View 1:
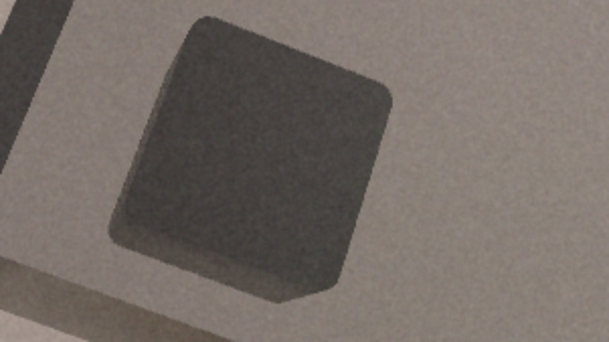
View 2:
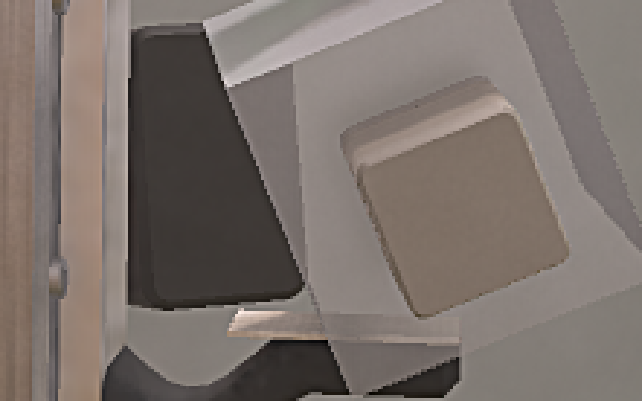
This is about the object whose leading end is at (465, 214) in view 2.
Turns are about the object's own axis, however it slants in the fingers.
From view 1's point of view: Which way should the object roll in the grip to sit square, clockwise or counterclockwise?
Counterclockwise
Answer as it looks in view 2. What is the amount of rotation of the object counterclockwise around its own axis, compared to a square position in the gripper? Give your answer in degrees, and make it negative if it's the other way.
23
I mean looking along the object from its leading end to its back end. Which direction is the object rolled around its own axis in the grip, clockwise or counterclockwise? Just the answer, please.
Counterclockwise
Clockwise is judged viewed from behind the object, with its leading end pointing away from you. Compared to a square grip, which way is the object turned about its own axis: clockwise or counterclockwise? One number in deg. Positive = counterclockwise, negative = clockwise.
-23
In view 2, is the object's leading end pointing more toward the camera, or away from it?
Toward
